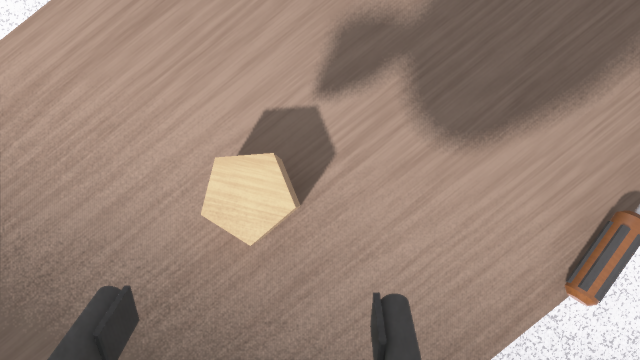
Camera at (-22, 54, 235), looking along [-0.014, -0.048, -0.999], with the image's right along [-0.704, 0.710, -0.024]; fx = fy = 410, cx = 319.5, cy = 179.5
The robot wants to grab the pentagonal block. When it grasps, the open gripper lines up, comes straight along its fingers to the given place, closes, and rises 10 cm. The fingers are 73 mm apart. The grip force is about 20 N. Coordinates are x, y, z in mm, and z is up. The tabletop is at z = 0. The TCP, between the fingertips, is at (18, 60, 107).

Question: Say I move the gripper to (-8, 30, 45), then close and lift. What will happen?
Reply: The fingers miss it, and close on air.

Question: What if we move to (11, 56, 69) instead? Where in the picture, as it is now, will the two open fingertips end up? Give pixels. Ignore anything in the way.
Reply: (186, 259) and (366, 263)

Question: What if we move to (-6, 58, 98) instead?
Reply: (195, 239) and (413, 244)

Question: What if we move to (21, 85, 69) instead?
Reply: (218, 327) and (400, 332)

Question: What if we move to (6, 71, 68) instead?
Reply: (221, 274) and (402, 278)

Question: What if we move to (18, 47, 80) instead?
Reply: (146, 259) and (338, 264)

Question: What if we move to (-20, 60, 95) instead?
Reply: (232, 213) and (447, 218)
